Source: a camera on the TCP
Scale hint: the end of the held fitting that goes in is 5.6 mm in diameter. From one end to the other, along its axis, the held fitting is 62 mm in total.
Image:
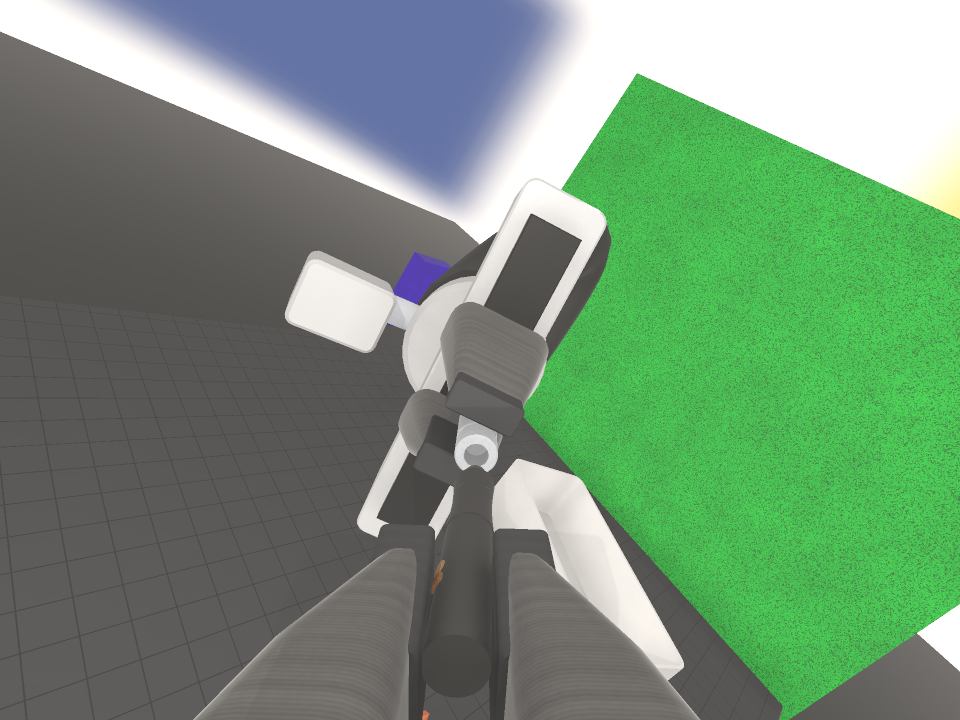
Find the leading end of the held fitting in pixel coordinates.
(475, 475)
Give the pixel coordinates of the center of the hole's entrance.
(476, 455)
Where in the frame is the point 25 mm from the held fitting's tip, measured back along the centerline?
(470, 524)
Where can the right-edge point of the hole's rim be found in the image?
(488, 456)
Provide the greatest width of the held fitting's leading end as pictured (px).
22 px
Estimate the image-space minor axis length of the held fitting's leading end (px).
21 px
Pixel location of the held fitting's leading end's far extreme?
(474, 485)
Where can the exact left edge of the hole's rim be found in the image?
(463, 455)
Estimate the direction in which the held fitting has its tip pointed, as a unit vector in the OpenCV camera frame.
[0.03, -0.16, 0.99]
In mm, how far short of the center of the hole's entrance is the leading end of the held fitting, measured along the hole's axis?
5.6 mm
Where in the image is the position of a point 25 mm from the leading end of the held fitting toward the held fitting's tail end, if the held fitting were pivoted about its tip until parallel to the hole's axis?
(472, 533)
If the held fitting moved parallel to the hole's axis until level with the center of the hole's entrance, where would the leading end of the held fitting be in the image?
(475, 465)
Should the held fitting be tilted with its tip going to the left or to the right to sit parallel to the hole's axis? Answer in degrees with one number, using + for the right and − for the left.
-1
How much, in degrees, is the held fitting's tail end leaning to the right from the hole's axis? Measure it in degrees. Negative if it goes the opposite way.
-1
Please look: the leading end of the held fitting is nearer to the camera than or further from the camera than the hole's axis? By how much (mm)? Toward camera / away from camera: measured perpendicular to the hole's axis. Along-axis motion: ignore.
further, 2.7 mm
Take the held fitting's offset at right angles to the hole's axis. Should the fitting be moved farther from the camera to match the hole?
No
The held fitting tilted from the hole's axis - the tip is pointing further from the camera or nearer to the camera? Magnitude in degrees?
further, 4 degrees
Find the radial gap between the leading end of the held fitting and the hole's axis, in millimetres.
2.7 mm
